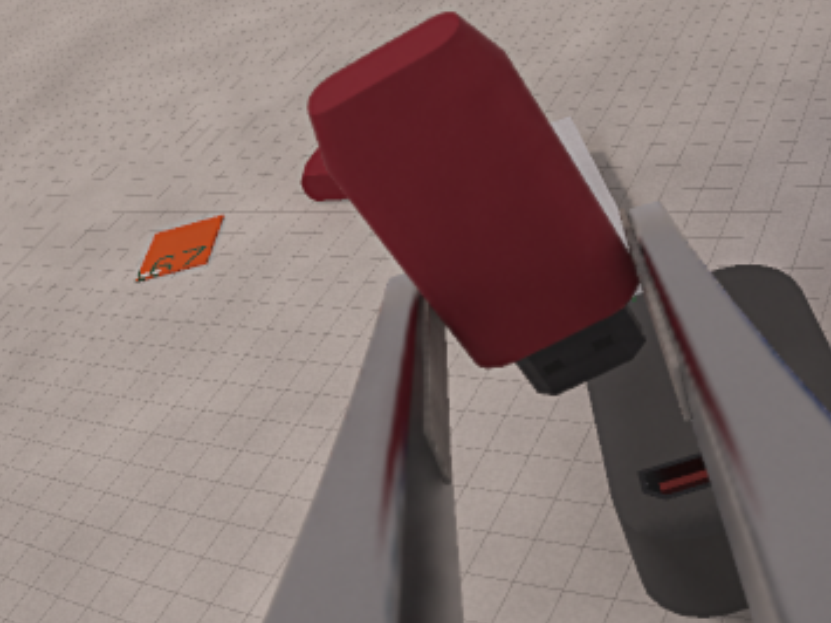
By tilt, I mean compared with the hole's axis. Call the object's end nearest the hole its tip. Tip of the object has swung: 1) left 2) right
2

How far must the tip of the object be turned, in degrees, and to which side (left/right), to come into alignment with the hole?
12 degrees, left

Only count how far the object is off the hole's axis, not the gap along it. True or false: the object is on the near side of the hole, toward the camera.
True

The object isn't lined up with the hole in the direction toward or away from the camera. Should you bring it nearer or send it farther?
Farther

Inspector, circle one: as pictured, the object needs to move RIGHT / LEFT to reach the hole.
Right
